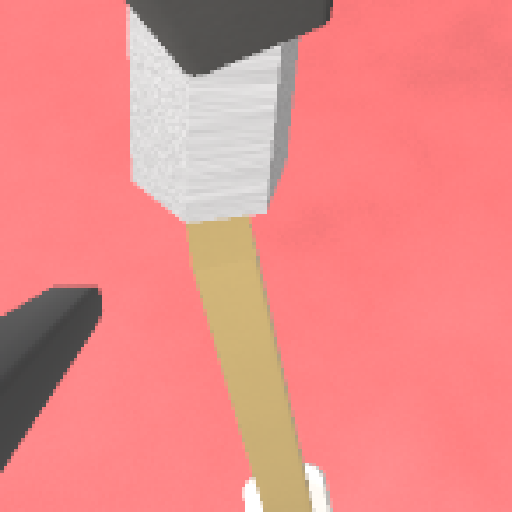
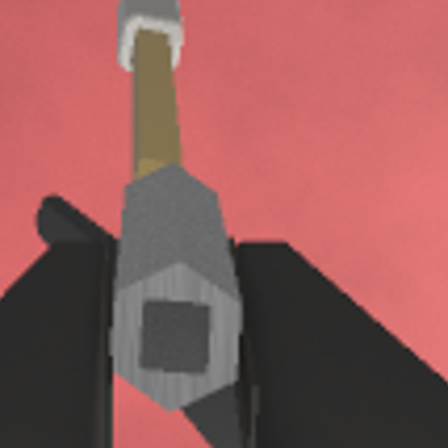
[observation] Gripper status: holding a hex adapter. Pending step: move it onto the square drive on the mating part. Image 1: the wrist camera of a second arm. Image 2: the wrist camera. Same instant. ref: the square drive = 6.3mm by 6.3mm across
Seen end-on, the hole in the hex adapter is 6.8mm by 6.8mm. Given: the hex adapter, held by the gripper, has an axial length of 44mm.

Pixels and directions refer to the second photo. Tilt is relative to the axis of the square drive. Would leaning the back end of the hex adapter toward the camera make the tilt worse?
Yes
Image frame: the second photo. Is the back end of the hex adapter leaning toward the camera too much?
Yes
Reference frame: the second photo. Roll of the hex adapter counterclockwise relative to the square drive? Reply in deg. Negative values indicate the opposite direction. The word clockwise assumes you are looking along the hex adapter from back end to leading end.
7
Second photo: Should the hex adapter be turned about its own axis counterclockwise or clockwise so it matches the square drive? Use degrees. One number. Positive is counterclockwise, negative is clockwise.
-7
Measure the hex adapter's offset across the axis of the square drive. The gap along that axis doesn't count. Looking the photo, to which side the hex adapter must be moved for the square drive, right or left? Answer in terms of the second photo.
Left
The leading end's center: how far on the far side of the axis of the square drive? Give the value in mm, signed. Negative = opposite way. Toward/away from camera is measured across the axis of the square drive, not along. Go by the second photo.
0
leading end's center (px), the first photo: x=210, y=173
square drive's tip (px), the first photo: x=220, y=239
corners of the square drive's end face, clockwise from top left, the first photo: x=185, y=221, x=248, y=210, x=257, y=258, x=192, y=270
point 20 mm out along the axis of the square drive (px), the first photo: x=183, y=94
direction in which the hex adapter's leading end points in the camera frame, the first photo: [-0.16, 0.67, 0.72]
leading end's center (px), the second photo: x=169, y=216
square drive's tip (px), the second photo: x=157, y=182
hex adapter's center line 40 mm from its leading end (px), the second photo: x=174, y=321
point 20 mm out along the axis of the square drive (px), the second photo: x=161, y=253
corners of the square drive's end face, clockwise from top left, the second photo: x=140, y=157, x=184, y=165, x=175, y=207, x=131, y=198
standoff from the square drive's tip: 11 mm
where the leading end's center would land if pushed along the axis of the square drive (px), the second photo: x=166, y=179
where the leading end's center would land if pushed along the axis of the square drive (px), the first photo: x=228, y=247
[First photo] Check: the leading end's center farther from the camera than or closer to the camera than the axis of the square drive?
closer
